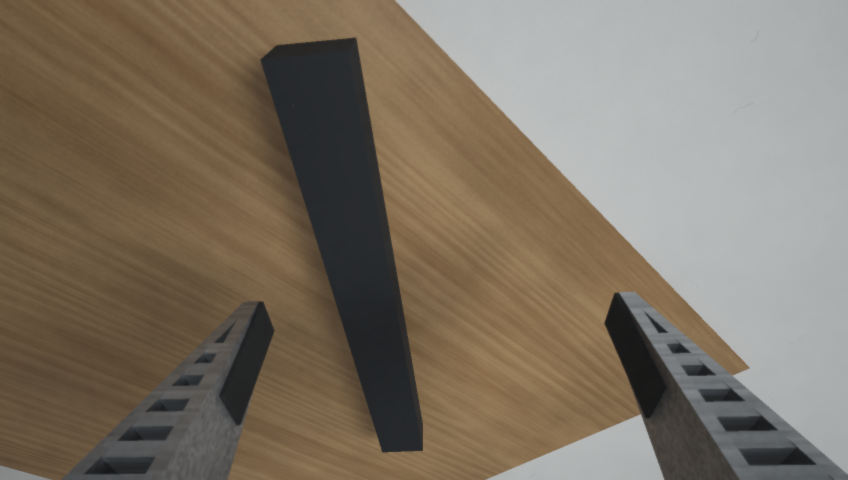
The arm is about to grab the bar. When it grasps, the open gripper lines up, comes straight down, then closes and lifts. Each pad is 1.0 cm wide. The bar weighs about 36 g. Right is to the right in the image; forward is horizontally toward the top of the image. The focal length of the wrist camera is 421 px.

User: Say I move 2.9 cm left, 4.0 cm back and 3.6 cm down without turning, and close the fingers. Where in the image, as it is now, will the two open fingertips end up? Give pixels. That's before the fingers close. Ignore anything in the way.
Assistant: [241, 315] and [458, 310]

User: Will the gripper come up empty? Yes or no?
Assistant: No

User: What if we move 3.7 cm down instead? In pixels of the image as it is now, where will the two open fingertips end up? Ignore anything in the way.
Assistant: [306, 221] and [565, 213]
